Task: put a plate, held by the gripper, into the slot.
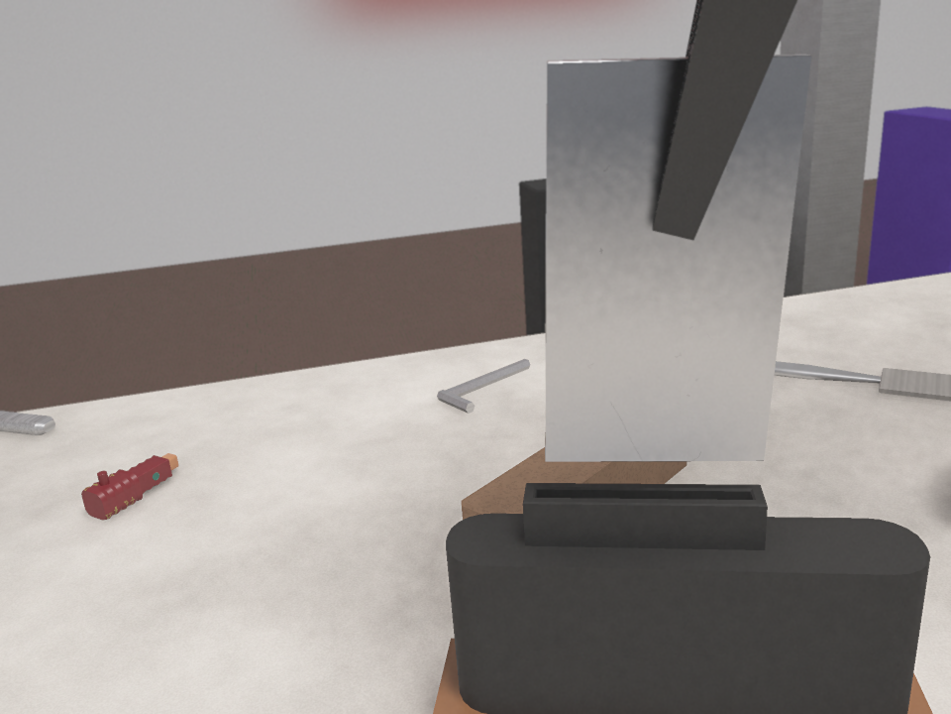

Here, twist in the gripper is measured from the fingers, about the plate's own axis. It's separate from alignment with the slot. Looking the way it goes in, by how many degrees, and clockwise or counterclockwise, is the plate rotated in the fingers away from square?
It's rotated 9° counterclockwise away from square.

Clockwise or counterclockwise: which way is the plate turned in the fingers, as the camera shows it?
counterclockwise

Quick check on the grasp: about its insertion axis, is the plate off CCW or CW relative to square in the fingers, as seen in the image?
CCW

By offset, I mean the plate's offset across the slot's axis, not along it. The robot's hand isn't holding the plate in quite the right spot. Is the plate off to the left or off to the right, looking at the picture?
It's off to the right.

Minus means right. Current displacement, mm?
-2.7 mm

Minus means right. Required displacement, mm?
2.7 mm

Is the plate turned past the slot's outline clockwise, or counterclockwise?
counterclockwise

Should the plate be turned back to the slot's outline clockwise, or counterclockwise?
clockwise

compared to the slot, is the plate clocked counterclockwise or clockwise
counterclockwise

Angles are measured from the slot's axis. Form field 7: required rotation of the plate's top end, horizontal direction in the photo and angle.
Left, 3°

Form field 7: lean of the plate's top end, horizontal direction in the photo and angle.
Right, 3°

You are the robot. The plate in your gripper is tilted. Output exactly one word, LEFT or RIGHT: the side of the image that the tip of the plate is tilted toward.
LEFT
